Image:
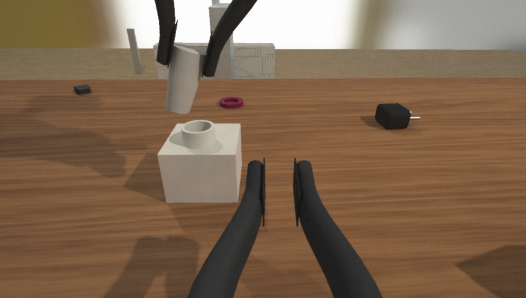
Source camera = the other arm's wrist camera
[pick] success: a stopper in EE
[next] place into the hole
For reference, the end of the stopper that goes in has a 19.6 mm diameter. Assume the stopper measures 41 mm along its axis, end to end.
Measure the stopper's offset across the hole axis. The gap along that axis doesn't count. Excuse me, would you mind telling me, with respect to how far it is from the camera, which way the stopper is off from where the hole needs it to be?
Too near the camera
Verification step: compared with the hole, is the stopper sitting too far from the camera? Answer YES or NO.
NO
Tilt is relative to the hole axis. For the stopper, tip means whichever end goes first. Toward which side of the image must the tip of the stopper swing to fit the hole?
Right
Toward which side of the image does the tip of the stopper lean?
Left
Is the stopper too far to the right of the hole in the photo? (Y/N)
N
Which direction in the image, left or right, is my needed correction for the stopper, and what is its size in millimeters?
Right, 12.5 mm
